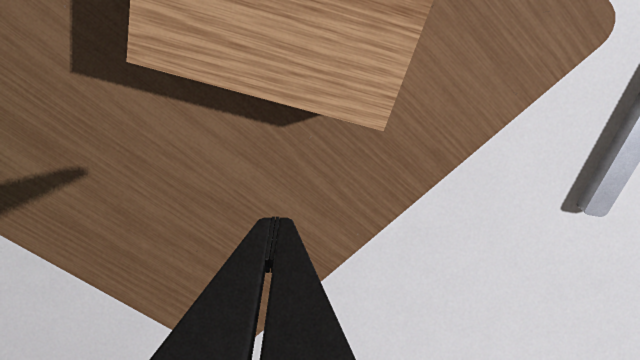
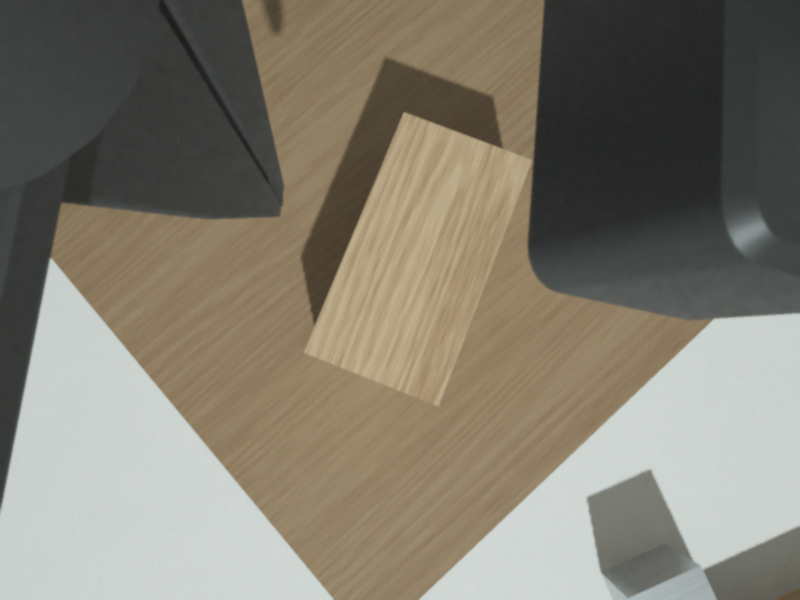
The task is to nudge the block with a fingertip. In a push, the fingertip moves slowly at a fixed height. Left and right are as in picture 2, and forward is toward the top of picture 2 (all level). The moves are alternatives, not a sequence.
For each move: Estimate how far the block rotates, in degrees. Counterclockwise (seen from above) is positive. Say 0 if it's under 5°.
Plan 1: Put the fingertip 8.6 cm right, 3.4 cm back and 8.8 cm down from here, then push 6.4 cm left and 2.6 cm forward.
-25
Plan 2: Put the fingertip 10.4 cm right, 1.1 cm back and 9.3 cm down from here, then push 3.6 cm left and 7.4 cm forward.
20
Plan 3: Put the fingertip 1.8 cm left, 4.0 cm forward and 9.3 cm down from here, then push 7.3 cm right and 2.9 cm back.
-21
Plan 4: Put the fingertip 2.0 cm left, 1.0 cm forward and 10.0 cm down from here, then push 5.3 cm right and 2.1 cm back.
19
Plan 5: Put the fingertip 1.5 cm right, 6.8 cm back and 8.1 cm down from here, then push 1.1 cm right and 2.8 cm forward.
0
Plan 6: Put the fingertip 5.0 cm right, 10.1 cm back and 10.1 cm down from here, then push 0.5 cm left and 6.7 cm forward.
0
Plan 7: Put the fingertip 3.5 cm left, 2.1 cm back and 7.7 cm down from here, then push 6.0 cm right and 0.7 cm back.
20
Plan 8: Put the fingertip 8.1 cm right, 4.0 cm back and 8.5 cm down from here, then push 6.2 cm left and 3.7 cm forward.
-28
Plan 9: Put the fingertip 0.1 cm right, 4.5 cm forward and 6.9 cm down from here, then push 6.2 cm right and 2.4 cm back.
-36
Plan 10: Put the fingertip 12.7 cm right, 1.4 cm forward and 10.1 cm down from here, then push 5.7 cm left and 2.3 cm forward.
14
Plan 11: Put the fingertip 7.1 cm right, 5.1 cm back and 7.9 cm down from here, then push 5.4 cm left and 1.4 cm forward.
-35
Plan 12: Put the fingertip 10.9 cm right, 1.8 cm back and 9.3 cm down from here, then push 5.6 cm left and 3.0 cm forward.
22
